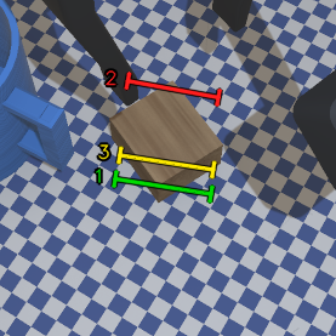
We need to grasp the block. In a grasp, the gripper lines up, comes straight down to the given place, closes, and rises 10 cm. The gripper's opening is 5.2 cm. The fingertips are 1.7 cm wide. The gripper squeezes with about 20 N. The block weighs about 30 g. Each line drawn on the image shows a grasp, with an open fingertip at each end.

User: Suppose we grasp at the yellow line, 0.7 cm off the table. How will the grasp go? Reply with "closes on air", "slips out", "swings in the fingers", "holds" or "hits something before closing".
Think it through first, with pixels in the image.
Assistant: Open fingertips: (119, 155) and (213, 169)
Way in: a finger hits the block at (217, 142).
Answer: hits something before closing
